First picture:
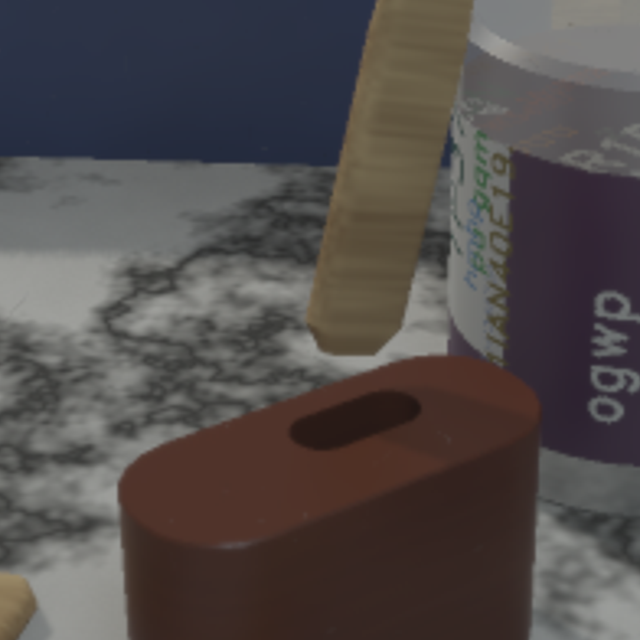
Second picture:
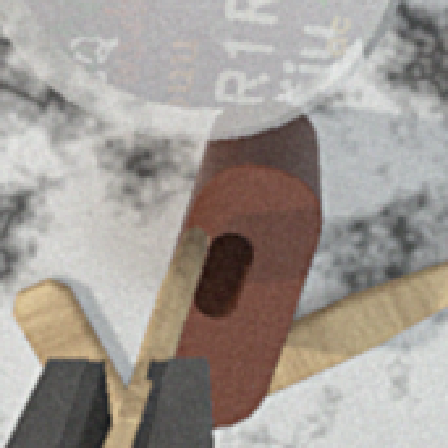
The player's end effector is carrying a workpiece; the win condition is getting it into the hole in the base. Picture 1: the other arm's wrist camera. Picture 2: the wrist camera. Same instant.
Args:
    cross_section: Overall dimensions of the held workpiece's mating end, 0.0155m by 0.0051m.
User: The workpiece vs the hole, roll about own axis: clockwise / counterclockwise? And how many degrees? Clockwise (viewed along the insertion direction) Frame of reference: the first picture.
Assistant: Clockwise, 1°
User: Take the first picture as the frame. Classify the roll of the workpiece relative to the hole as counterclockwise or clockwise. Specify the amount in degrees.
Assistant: Clockwise, 1°
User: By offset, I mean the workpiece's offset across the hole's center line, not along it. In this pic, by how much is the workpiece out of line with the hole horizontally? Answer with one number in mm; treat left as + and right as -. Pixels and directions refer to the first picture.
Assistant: +1 mm
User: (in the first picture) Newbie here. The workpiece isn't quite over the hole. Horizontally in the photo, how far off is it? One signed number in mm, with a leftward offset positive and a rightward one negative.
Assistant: +1 mm
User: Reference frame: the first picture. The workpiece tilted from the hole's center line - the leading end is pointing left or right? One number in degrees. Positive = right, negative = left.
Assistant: -13
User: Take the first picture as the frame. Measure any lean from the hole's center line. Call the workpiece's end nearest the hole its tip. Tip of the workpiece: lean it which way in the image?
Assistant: Right
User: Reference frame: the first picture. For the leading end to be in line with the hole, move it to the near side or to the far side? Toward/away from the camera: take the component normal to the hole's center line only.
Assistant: Near side
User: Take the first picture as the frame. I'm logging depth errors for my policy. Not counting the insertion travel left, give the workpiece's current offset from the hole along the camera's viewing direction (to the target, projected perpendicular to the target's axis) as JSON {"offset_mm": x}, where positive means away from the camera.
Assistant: {"offset_mm": 9}
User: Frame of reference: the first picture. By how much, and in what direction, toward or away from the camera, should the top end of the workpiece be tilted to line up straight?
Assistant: 13° toward the camera
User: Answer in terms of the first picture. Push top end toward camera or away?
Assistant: toward
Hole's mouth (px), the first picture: (355, 419)
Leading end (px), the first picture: (347, 351)
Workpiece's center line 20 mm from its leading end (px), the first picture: (379, 212)
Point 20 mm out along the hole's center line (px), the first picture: (354, 288)
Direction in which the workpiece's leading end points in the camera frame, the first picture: [-0.22, 0.94, 0.25]
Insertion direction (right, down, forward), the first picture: [0.00, 0.88, 0.47]
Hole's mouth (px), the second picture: (223, 275)
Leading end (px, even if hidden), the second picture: (188, 262)
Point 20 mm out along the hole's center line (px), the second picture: (215, 337)
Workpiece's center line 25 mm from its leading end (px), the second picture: (175, 297)
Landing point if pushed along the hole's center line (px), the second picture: (191, 247)
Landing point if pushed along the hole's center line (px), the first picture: (348, 385)
